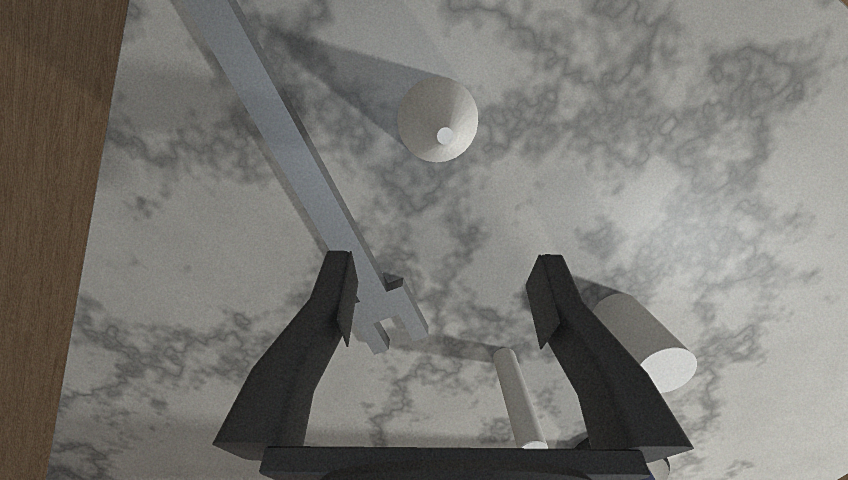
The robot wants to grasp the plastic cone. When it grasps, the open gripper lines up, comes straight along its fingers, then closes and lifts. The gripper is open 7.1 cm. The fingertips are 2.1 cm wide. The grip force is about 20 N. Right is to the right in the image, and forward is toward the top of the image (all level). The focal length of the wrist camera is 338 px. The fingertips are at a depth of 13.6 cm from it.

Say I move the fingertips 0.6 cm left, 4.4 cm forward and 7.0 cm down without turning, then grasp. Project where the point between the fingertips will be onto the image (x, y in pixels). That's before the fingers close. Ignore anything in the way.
(426, 134)

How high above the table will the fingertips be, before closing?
3.3 cm

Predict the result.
It's held firmly, and lifts cleanly.

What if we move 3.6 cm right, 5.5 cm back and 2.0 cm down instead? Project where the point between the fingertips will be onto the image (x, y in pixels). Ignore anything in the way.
(508, 342)

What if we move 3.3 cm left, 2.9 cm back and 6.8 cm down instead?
(382, 257)
